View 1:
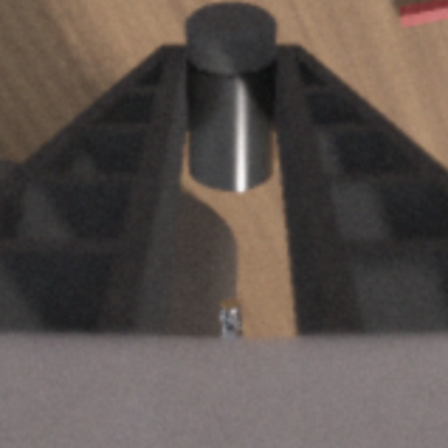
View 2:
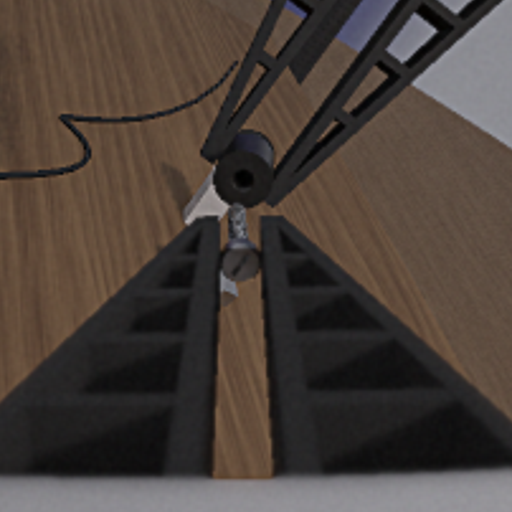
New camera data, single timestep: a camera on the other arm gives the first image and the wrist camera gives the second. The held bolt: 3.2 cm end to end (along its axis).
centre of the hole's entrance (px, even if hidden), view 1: [231, 168]
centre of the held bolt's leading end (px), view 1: [230, 304]
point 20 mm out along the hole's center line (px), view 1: [231, 261]
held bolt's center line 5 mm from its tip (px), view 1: [232, 325]
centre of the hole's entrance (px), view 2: [242, 180]
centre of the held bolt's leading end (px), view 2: [236, 212]
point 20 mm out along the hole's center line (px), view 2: [238, 201]
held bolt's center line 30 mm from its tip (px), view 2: [240, 259]
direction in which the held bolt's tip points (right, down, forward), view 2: [-0.02, -0.35, 0.93]
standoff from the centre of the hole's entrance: 29.7 mm
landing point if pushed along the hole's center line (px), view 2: [242, 178]
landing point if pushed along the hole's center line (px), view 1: [229, 169]
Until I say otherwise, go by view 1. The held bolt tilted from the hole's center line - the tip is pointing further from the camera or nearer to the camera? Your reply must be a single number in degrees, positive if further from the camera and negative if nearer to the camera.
2
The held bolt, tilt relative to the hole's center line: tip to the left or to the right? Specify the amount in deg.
left, 5°
